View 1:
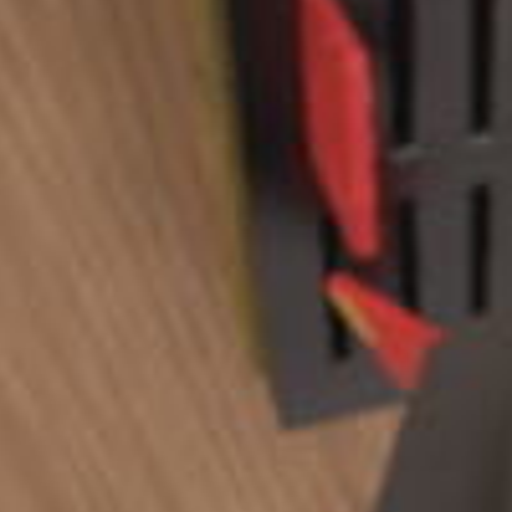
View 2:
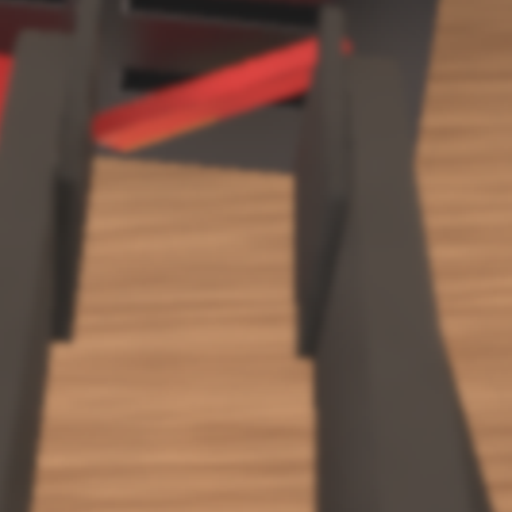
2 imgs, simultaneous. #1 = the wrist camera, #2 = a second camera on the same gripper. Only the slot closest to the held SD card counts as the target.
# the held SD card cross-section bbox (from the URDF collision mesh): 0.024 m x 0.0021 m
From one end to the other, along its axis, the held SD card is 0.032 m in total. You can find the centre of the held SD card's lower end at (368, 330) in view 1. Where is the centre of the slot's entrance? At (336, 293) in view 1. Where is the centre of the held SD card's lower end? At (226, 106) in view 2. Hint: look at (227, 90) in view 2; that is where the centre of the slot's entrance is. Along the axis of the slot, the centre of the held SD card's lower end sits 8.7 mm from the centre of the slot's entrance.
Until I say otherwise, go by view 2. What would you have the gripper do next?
Tilt the held SD card's back end 27° away from the camera, pivoting on its leading end. Twist it 25° clockwise, as seen from its back end. Move the held SD card 2 mm away from the camera. Then guide it straight in.

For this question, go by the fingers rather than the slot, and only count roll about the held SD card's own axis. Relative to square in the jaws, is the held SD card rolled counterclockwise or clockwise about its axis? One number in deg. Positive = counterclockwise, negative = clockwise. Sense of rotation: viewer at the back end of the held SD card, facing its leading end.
23
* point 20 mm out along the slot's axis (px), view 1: (379, 393)
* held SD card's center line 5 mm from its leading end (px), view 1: (396, 347)
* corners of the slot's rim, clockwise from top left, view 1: (318, 218), (341, 213), (353, 360), (333, 365)
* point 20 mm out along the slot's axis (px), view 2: (222, 167)
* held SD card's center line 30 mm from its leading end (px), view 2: (220, 86)
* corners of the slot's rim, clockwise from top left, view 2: (121, 69), (334, 89), (331, 112), (119, 92)
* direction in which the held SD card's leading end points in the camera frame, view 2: [-0.01, 0.16, 0.99]
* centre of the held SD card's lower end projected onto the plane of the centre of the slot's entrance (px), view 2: (228, 75)
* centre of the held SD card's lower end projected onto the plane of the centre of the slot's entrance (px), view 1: (350, 289)
